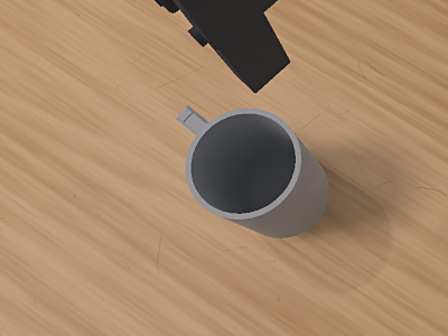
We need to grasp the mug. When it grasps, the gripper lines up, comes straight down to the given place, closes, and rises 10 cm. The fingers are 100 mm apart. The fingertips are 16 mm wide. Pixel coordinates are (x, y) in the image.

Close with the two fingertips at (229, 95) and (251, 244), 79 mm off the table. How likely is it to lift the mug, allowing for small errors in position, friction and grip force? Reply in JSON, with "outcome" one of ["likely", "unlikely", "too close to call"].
{"outcome": "likely"}
